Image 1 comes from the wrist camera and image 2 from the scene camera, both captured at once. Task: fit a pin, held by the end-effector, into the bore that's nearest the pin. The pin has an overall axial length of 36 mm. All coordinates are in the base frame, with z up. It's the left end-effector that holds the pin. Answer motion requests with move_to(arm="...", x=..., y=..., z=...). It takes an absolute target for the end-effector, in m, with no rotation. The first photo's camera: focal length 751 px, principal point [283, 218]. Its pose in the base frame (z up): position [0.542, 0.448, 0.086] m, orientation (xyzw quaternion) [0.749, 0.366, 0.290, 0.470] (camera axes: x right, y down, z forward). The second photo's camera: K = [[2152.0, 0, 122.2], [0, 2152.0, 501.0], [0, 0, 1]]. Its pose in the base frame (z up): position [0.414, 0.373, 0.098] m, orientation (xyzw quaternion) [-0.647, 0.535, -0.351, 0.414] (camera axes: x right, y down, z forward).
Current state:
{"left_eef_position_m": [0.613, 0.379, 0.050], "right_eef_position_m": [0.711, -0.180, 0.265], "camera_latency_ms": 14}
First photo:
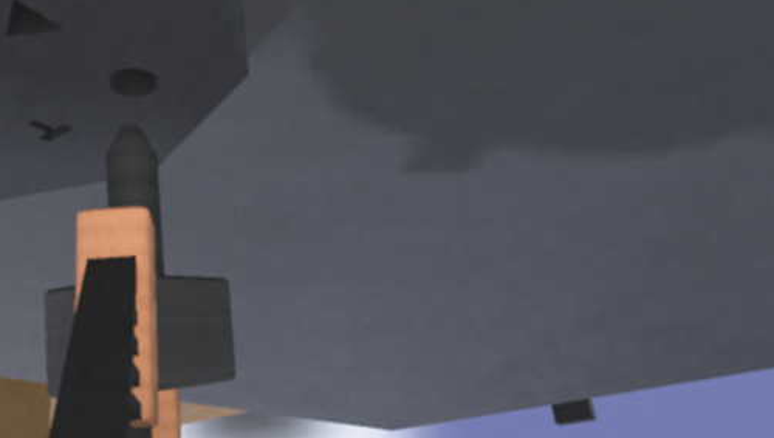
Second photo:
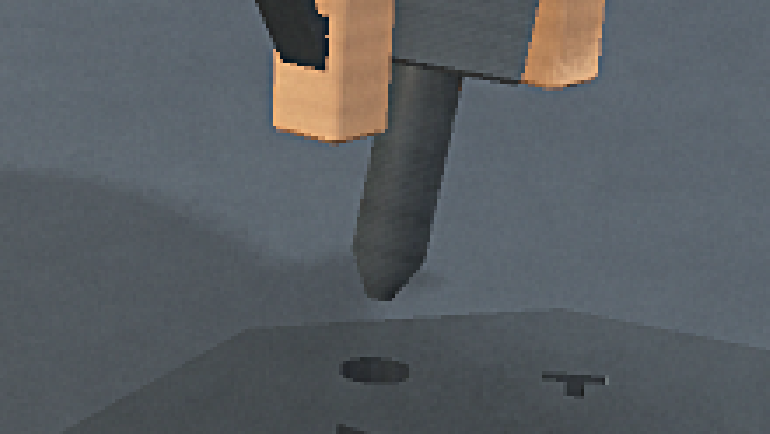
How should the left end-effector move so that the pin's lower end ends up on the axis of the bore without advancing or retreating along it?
move_to(arm="left", x=0.614, y=0.379, z=0.050)

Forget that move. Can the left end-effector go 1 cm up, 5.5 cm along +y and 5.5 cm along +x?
move_to(arm="left", x=0.668, y=0.434, z=0.060)

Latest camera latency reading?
14 ms
